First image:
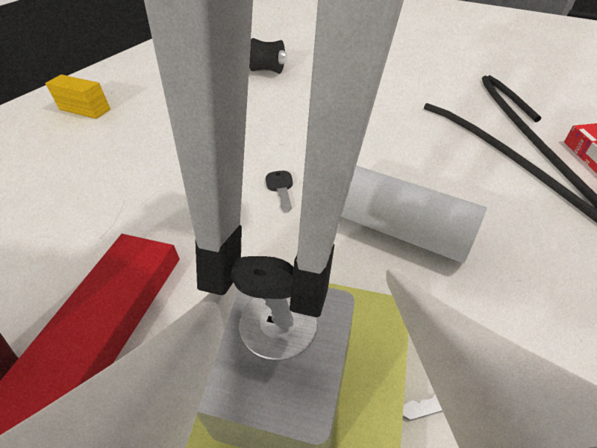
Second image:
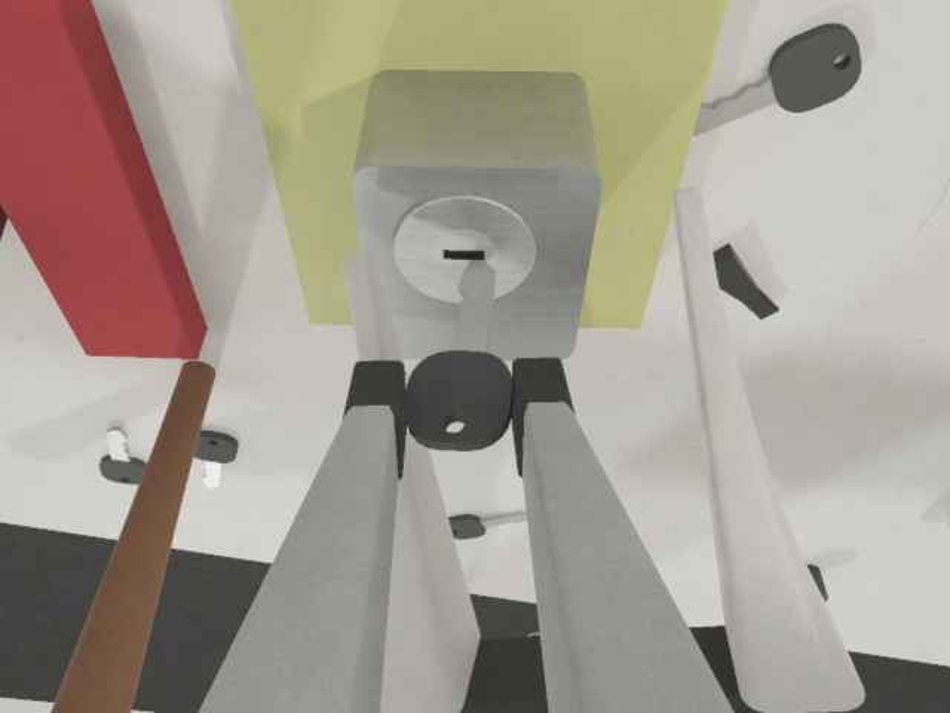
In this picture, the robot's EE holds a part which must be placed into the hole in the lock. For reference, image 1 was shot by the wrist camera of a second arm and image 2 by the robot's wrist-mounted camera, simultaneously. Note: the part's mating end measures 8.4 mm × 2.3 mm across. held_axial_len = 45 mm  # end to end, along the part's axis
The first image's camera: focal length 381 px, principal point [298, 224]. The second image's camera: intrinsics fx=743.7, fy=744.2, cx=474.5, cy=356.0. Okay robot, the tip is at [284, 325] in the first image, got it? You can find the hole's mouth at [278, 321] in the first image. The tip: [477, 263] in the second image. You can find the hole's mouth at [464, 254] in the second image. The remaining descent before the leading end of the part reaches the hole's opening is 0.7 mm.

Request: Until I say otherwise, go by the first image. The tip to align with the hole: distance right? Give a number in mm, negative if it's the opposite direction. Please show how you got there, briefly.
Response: Tip at [284, 325], hole at [278, 321]
Gap along the axis ≈ 0.7 mm
Pushed straight in, it lands at [284, 326]
Its miss has a component of 5.1 px right
Scale that way ≈ 2.57 px/mm
Offset = 5.1 / 2.57 = 2.0 mm
So: -2.0
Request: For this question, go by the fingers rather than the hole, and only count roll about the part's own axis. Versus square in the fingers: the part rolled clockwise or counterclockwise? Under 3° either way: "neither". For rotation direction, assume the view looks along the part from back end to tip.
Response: counterclockwise
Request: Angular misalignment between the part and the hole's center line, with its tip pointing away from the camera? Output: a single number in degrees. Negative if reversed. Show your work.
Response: Tip at [284, 325]
30 mm back along its center line: [267, 285]
If it were straight, that would be at [278, 280]
The difference has a component of 3.6 px towards the camera
At about 2.51 px/mm, that's 3.6 / 2.51 = 1.4 mm
Its back end leans asin(1.4 / 30) = 3° that way, so its tip points away from the camera
So: 3
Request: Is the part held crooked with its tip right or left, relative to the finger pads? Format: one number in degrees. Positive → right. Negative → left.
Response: 8
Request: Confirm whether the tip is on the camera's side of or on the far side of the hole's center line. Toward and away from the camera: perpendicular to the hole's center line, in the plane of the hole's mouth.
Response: camera's side
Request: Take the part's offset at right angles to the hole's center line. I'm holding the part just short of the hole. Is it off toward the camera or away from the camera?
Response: It's off toward the camera.
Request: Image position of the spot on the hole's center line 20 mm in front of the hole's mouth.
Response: [274, 292]
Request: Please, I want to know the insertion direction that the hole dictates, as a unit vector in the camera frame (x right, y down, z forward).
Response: [0.03, 0.69, 0.72]
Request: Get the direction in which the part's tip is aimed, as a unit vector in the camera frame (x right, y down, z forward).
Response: [0.15, 0.64, 0.76]
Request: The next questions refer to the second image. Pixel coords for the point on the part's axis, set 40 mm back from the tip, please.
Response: [455, 424]
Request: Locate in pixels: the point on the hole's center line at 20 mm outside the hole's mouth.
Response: [462, 323]
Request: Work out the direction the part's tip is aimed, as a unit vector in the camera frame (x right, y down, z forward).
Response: [0.10, -0.82, 0.56]
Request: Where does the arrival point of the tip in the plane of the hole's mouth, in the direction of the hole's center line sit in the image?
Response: [477, 260]
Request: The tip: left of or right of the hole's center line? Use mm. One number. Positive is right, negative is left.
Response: 2.9
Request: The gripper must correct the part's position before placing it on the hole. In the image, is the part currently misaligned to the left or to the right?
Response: To the right
